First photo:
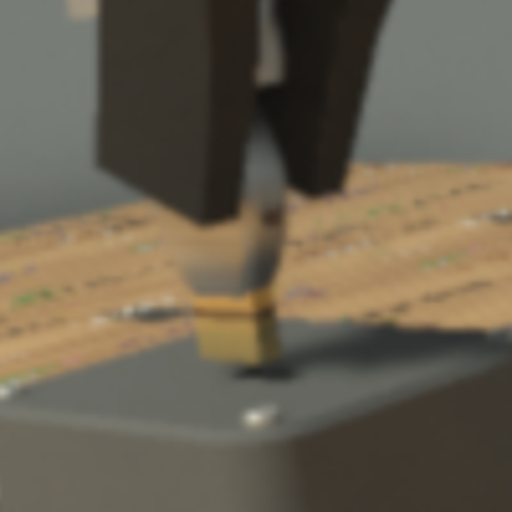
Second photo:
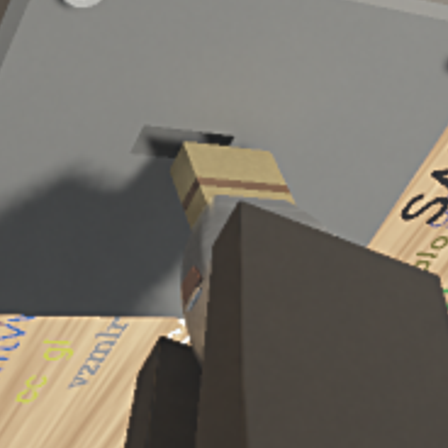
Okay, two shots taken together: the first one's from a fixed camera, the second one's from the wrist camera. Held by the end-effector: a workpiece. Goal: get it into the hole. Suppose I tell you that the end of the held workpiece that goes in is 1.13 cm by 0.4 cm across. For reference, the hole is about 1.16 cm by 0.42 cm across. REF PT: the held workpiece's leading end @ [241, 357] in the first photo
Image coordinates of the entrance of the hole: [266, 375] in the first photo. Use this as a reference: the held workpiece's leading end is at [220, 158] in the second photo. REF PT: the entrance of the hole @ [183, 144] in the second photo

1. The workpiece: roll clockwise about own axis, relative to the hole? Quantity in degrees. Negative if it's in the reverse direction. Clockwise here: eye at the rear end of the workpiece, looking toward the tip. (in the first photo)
0.0

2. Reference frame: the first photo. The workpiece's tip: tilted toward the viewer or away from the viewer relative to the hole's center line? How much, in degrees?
0.0 deg

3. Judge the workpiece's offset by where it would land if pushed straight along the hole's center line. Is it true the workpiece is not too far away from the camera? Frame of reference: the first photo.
No

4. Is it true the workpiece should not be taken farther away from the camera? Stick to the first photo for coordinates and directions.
Yes

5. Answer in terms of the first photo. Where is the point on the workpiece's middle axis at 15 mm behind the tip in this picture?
[225, 242]

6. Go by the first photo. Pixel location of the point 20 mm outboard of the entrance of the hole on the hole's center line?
[244, 220]

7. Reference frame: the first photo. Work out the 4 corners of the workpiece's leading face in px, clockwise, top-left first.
[203, 358], [224, 352], [280, 356], [259, 363]

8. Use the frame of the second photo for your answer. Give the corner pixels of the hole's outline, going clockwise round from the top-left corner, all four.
[143, 125], [235, 135], [220, 162], [129, 153]

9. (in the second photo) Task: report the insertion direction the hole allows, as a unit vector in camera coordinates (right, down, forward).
[-0.34, -0.56, 0.75]

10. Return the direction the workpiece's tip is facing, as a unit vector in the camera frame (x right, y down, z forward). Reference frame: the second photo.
[-0.34, -0.56, 0.75]

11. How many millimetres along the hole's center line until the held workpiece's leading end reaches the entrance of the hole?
2 mm

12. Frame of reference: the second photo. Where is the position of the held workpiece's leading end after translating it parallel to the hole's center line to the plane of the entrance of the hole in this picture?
[214, 144]

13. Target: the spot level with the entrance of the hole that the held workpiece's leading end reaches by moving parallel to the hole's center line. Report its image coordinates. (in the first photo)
[244, 374]

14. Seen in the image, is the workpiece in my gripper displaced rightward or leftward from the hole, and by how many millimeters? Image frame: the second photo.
Rightward, 3 mm

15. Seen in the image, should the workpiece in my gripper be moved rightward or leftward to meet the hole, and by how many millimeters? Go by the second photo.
Leftward, 3 mm
